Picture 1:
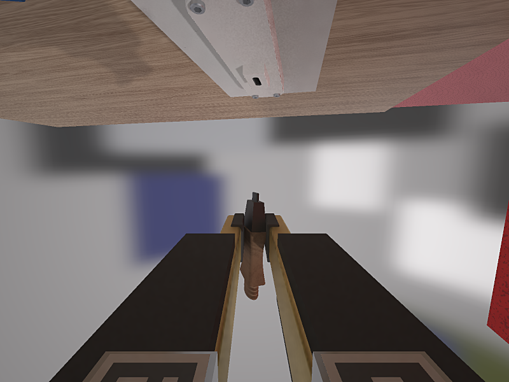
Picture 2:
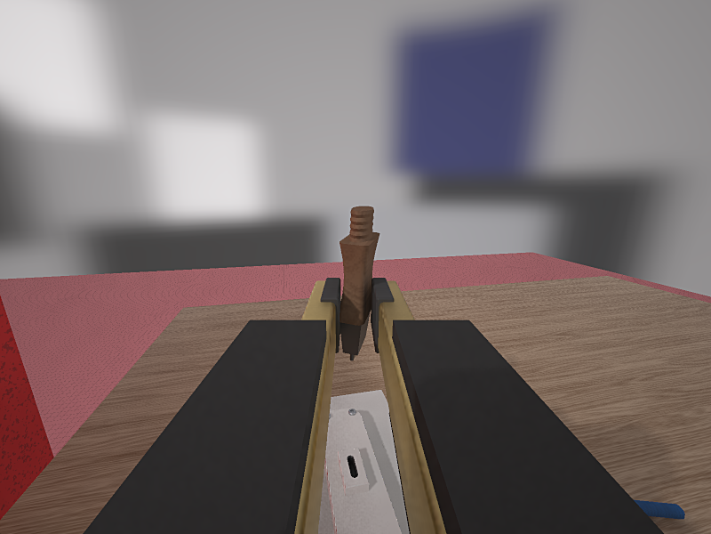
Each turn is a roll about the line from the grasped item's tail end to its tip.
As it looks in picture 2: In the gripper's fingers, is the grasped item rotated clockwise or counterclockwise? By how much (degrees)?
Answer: 15 degrees clockwise
